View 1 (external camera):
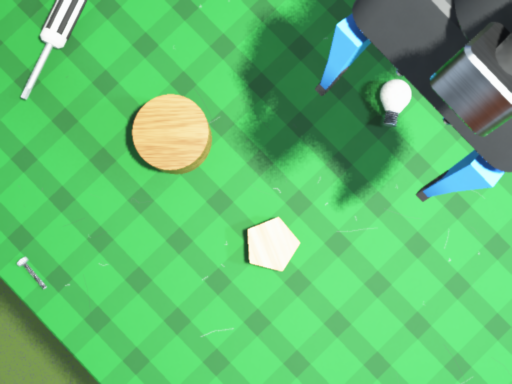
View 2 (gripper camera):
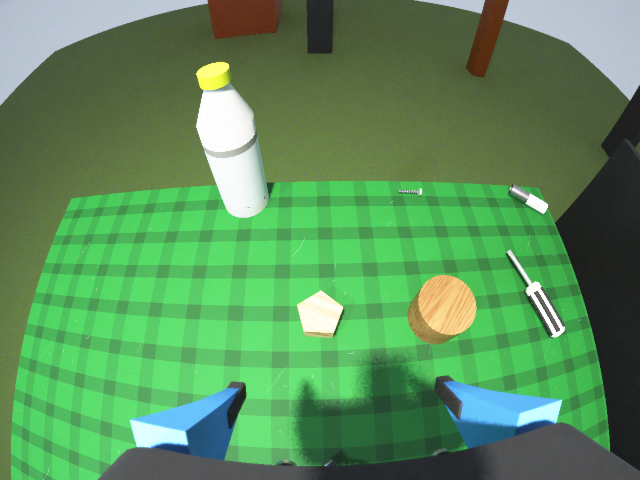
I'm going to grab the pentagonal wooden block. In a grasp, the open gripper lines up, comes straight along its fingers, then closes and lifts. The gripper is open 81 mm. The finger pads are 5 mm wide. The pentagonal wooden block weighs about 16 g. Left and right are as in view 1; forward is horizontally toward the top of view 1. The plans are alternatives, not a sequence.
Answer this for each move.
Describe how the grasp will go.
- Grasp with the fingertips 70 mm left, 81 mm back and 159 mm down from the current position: It slips out as the fingers close.
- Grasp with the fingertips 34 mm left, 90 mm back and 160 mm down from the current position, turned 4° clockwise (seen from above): A finger hits the pentagonal wooden block on the way in.
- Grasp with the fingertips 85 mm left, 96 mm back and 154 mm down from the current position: The fingers miss it, and close on air.
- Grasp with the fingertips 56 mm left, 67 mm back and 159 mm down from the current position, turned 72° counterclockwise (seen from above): It's held firmly, and lifts cleanly.
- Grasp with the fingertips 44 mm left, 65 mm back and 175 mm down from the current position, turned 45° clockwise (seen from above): A finger hits the table on the way in.
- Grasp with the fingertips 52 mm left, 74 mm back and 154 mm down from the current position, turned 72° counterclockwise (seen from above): It slips out of the fingers as they lift.
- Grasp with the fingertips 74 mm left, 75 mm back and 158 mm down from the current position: It slips out of the fingers as they lift.
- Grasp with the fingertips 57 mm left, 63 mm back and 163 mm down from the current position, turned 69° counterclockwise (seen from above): It's held firmly, and lifts cleanly.
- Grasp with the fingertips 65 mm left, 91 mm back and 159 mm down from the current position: It slips out as the fingers close.
